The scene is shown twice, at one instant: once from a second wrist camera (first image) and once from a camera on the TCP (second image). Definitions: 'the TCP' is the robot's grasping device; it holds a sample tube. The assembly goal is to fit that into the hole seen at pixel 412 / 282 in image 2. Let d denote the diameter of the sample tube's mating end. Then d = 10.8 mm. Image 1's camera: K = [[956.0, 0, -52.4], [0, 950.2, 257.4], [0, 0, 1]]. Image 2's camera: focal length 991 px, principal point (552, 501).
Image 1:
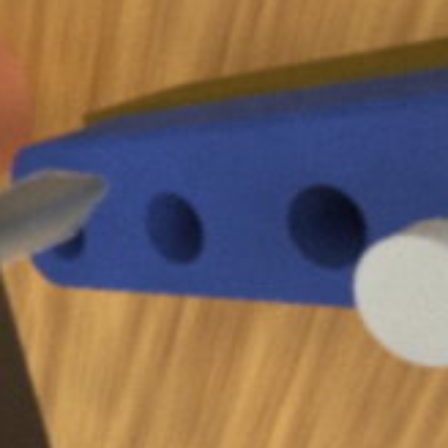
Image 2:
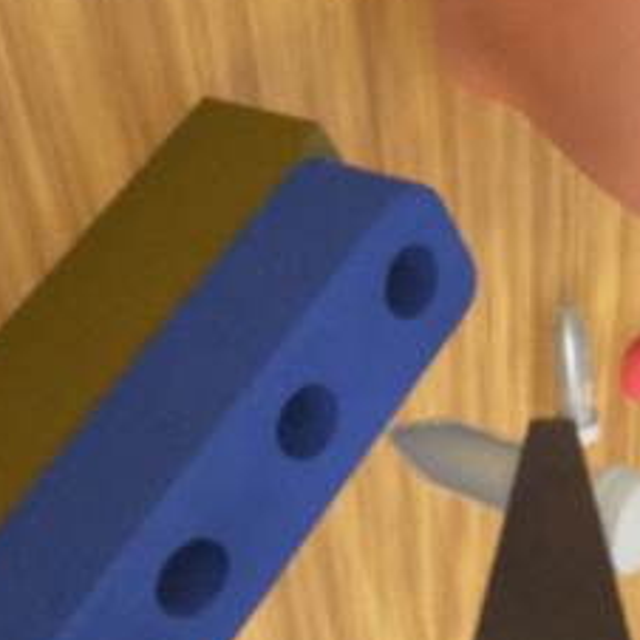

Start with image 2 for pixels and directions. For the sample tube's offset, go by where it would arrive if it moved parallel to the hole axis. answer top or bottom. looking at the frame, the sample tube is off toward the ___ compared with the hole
bottom
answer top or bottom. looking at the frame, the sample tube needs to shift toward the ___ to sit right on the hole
top
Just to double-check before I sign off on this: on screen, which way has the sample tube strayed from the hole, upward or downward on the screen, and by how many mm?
Downward, 22.1 mm
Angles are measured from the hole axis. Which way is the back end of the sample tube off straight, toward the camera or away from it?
Toward the camera, by 2°.
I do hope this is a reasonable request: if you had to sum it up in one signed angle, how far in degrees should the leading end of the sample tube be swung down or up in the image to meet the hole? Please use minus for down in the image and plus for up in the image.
+2°
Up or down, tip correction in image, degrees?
Up 2°
